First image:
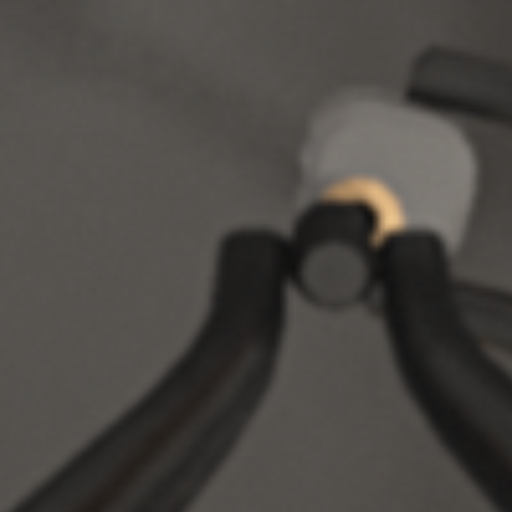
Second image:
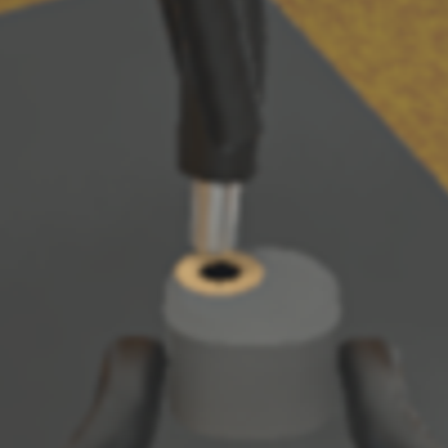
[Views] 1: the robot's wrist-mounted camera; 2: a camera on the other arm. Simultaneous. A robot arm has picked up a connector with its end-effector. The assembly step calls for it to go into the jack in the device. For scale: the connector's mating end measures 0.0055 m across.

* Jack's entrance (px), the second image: (219, 272)
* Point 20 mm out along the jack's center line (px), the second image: (216, 121)
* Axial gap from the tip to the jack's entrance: 1.7 mm
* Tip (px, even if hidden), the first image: (332, 226)
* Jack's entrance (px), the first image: (358, 221)

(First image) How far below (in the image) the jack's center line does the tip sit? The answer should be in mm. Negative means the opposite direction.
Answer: 0.1
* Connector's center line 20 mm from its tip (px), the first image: (333, 251)
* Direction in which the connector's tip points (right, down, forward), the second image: [-0.15, 0.80, 0.58]
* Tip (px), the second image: (212, 247)
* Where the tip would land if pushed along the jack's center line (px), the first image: (332, 223)
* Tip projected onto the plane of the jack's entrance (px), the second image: (212, 259)
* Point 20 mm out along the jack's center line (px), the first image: (362, 259)

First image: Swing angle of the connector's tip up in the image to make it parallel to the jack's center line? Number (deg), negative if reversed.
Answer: 5

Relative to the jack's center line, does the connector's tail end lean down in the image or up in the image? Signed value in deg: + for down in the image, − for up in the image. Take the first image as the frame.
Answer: -5

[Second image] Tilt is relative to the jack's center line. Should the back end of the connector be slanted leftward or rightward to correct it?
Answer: It should be slanted leftward.

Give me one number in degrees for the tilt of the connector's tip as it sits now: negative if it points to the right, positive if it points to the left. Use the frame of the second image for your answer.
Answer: +4°
